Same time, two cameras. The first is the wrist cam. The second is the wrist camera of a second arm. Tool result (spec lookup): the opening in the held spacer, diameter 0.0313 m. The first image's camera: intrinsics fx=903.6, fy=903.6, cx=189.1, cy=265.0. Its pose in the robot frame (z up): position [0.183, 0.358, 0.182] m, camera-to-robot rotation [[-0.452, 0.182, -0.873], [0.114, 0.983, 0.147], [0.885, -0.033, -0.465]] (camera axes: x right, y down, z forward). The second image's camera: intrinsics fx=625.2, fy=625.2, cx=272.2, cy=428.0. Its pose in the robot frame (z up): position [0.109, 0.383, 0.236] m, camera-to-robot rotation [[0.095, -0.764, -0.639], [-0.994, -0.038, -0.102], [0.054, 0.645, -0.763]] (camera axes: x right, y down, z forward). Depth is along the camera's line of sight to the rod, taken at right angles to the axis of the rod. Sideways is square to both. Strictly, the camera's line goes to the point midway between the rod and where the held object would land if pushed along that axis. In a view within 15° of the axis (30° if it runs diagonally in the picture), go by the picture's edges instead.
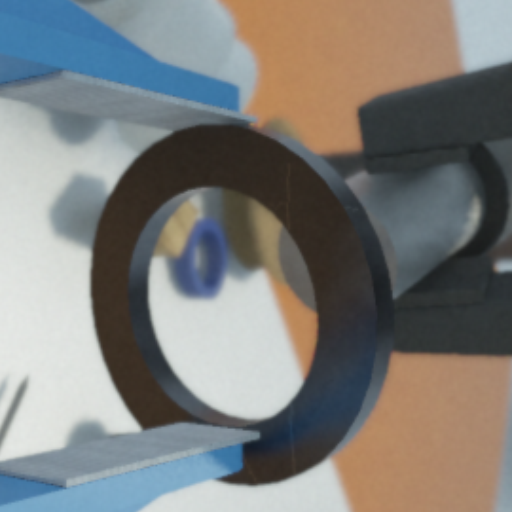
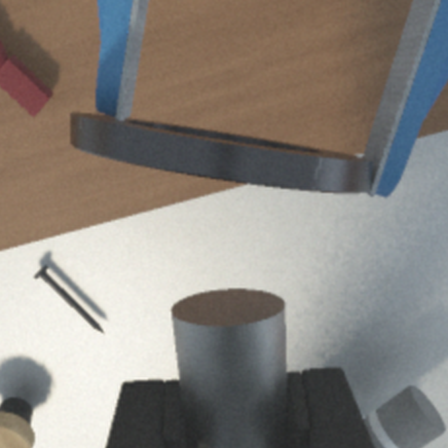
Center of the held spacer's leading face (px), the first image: (235, 302)
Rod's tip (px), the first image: (334, 259)
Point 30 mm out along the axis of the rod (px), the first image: (222, 330)
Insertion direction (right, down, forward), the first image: [0.59, -0.30, 0.75]
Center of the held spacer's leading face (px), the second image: (223, 166)
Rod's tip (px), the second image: (228, 305)
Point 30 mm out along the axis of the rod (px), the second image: (214, 114)
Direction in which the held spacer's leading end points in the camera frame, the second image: [-0.15, 0.89, 0.44]
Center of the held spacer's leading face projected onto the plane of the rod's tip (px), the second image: (232, 300)
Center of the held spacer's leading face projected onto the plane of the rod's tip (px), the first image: (315, 254)
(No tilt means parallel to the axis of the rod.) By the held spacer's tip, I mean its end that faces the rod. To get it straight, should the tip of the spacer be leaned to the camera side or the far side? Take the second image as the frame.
Lean it 3° to the far side.
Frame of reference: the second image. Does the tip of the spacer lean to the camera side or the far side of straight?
It leans to the camera side, by 3°.
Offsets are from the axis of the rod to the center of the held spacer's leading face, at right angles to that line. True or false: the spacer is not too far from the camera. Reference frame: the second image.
False
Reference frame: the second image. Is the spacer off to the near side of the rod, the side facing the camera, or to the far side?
far
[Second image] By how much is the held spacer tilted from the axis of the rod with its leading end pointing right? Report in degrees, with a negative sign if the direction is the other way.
-11
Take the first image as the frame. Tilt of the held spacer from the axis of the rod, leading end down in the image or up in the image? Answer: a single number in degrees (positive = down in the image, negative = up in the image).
11
